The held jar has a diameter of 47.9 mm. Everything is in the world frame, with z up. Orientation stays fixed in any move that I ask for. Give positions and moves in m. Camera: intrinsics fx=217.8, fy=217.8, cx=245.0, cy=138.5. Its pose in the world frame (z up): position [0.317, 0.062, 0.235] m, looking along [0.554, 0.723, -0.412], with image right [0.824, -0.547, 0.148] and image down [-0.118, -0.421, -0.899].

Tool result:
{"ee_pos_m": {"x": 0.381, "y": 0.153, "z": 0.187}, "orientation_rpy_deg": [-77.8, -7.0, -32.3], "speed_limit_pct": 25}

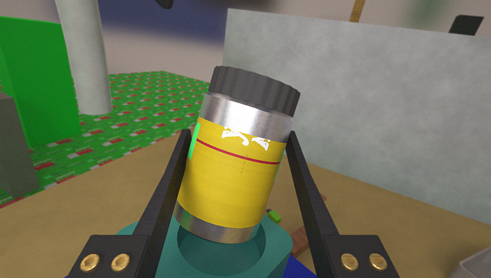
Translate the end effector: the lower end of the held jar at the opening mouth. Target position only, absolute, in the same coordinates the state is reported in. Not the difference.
{"x": 0.386, "y": 0.151, "z": 0.176}
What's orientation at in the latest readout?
[-77.8, -7.0, -32.3]
